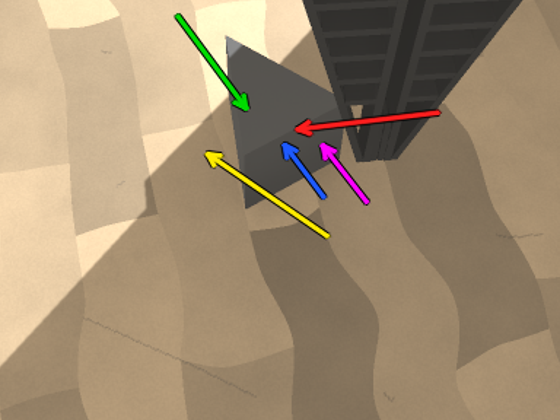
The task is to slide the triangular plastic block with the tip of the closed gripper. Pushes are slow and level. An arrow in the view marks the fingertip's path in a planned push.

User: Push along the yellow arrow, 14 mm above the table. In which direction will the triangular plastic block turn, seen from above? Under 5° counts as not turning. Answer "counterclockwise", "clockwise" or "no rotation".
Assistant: clockwise
